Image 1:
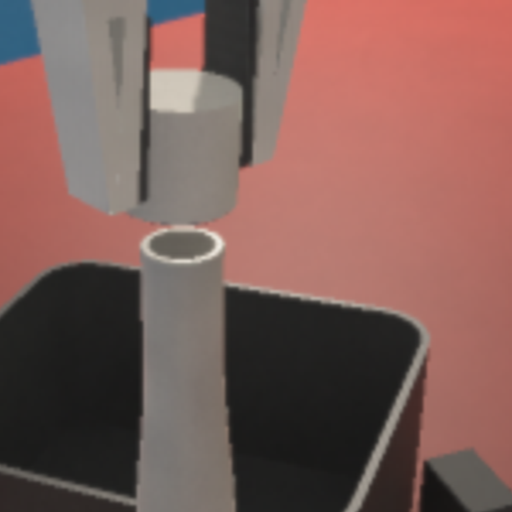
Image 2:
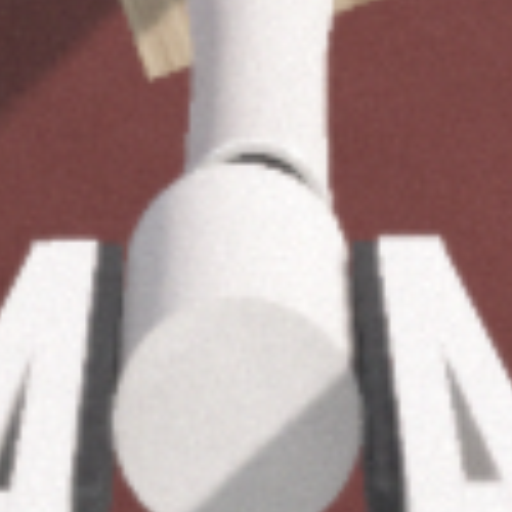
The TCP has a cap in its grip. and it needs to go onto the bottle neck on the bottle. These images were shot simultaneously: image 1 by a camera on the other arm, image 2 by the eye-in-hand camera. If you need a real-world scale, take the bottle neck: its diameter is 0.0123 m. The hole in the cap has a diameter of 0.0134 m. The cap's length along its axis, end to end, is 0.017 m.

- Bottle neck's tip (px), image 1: (182, 244)
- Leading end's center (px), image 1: (175, 200)
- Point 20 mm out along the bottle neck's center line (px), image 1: (180, 115)
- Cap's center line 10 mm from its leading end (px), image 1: (177, 134)
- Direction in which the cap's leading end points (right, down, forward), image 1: [-0.03, 0.92, 0.38]
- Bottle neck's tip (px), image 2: (255, 215)
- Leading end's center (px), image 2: (237, 272)
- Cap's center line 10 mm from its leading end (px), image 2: (237, 357)
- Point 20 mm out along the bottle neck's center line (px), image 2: (252, 370)
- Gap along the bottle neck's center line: 8 mm
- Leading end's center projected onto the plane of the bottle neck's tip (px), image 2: (239, 218)
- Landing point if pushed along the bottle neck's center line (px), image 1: (176, 247)

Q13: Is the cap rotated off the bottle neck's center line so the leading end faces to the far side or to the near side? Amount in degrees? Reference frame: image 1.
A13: 1 degree to the far side

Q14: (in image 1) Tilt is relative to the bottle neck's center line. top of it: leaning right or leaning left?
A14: right

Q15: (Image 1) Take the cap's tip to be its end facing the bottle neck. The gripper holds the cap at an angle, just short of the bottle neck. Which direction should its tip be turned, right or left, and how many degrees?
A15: Right, 2 degrees

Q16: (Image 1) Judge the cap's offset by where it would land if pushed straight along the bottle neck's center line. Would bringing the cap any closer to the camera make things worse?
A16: Yes

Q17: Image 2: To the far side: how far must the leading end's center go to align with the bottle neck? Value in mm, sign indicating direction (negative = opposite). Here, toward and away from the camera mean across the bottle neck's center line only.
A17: 0
